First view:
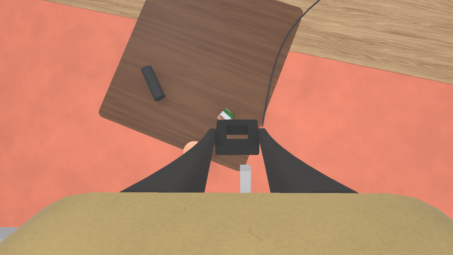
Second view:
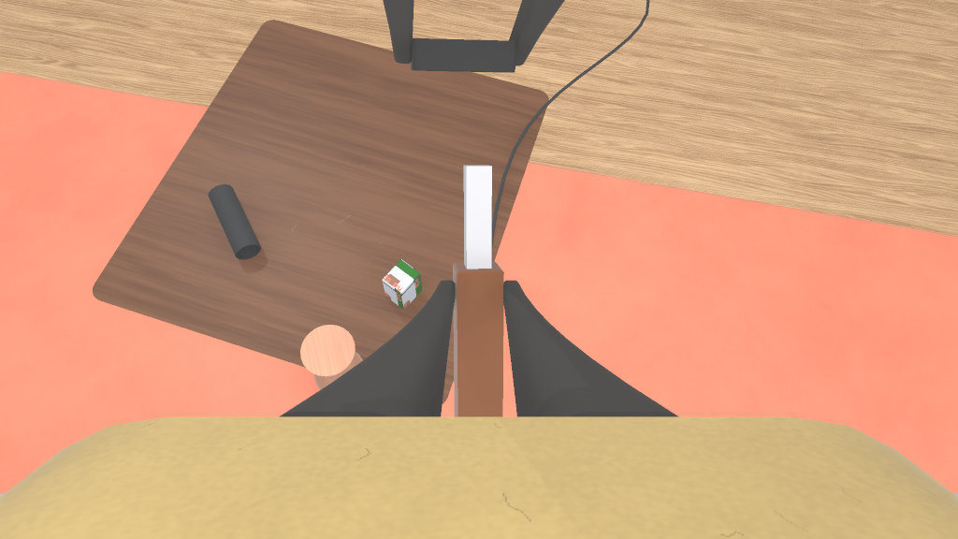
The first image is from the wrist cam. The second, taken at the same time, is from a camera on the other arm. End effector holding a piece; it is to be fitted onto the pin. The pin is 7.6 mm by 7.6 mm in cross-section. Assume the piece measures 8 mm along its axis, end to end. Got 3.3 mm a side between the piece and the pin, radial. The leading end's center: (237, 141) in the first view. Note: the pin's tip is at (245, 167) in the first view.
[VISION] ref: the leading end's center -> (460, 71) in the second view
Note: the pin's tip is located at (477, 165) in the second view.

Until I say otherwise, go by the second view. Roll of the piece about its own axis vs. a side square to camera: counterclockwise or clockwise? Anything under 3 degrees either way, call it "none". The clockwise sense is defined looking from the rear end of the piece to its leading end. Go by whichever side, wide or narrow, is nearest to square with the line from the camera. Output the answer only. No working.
Counterclockwise
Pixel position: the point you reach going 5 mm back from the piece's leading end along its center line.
(460, 52)
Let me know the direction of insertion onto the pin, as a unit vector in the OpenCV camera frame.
[0.00, 0.98, 0.20]
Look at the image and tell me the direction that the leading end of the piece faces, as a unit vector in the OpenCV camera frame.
[-0.02, 0.96, 0.30]
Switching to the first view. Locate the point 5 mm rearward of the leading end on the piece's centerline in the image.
(237, 135)
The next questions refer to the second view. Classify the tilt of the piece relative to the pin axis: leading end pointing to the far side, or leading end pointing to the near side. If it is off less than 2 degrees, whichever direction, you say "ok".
Far side
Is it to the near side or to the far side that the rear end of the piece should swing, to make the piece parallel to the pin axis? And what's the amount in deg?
Far side, 5.5 degrees
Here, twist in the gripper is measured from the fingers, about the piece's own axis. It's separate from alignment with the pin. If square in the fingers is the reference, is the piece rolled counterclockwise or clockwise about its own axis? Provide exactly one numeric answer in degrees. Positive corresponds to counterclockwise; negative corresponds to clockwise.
0.0
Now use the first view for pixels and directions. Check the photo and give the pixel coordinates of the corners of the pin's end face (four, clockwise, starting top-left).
(239, 164), (250, 164), (250, 171), (240, 171)
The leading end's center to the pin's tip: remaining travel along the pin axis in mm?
26.5 mm
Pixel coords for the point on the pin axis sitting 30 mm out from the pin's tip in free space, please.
(245, 132)
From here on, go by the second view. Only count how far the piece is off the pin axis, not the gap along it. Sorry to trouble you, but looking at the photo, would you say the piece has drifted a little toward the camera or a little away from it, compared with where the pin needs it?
toward
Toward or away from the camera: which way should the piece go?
Away from the camera
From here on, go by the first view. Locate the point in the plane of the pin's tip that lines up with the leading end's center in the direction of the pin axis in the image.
(237, 173)
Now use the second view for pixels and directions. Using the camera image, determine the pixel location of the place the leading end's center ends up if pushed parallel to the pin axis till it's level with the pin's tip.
(460, 166)
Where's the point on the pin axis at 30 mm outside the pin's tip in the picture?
(477, 61)
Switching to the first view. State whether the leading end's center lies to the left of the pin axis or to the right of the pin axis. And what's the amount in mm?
Left, 5.5 mm
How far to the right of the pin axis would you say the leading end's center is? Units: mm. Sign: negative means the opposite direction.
-5.5
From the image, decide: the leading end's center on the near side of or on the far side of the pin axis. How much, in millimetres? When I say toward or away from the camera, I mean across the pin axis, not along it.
Near side, 5.6 mm
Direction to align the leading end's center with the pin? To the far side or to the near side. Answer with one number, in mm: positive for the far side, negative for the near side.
5.6
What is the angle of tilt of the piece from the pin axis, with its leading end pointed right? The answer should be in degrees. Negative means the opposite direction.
-0.6
